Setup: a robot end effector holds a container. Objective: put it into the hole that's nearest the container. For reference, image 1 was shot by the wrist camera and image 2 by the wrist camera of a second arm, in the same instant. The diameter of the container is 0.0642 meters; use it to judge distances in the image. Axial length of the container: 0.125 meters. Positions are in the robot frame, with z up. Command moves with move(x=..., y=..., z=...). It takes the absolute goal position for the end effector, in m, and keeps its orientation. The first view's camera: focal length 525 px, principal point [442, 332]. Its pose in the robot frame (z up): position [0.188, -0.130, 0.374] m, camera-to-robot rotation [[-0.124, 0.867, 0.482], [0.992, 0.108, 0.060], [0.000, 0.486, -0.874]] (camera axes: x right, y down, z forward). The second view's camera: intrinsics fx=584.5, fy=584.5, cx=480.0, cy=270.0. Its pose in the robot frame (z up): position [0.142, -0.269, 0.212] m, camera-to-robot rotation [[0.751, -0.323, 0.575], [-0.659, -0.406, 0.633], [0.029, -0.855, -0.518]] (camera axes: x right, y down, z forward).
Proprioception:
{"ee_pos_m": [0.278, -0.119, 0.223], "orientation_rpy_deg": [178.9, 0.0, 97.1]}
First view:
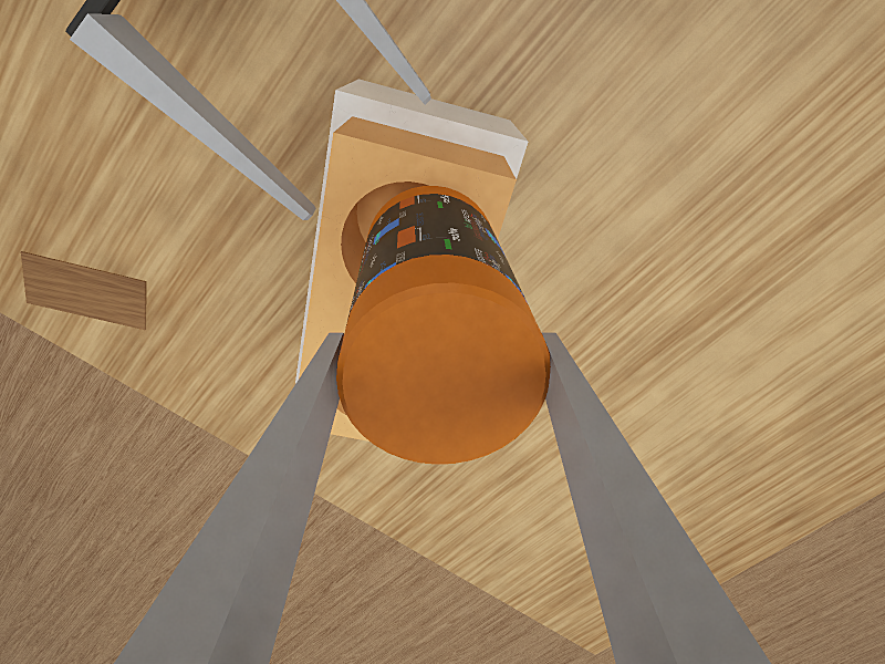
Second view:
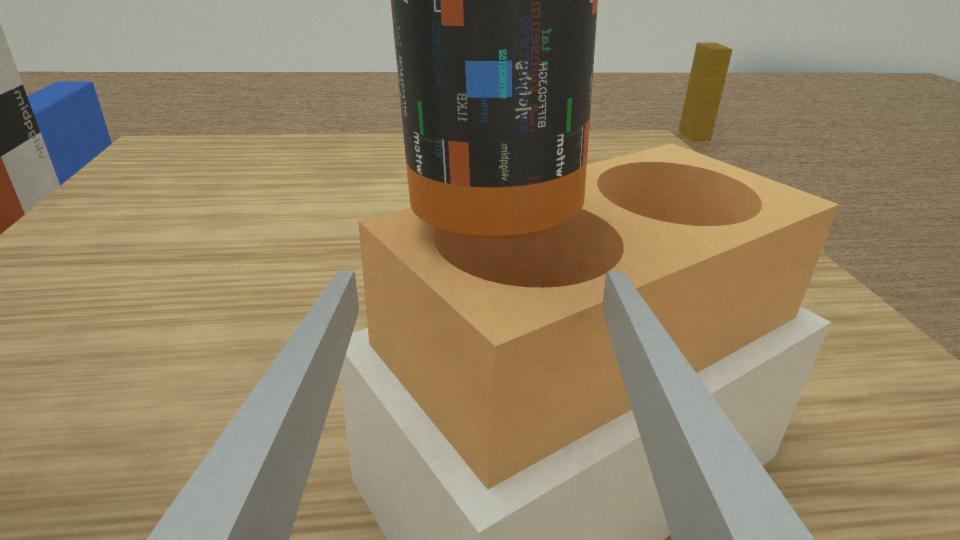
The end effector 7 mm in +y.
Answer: move(x=0.278, y=-0.112, z=0.223)
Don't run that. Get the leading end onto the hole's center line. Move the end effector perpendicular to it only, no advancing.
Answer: move(x=0.284, y=-0.131, z=0.223)
